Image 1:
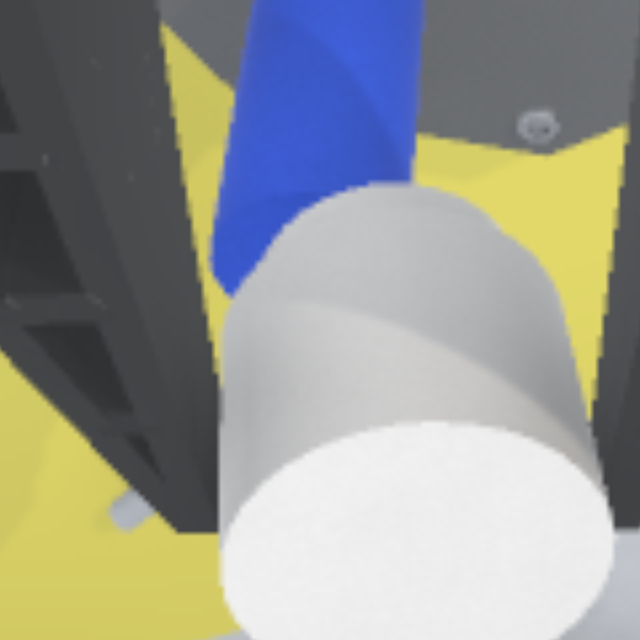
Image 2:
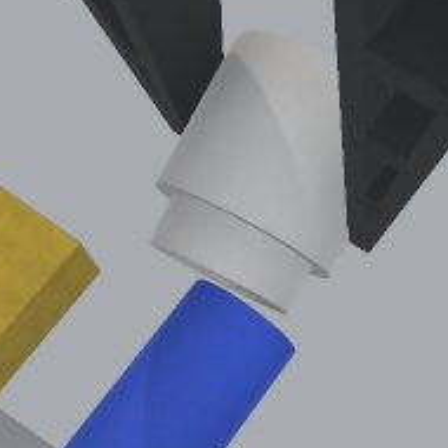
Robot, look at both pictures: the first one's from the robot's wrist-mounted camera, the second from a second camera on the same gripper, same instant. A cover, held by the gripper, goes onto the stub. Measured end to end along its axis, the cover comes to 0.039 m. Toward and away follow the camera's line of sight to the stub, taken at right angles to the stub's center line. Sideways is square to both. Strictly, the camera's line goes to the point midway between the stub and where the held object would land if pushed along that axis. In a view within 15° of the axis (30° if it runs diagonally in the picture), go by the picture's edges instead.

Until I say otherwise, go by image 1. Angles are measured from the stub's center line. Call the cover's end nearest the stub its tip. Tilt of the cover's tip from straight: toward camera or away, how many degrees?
Away, 11.2°
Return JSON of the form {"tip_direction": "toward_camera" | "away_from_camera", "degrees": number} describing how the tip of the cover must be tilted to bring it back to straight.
{"tip_direction": "toward_camera", "degrees": 11.2}
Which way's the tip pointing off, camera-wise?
Away from the camera.
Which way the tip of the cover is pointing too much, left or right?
It points too much to the left.
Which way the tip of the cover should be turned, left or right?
It should be turned to the right.
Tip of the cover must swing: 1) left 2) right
2
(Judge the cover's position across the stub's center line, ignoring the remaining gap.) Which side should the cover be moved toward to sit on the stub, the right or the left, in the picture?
left
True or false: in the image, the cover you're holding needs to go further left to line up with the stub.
True
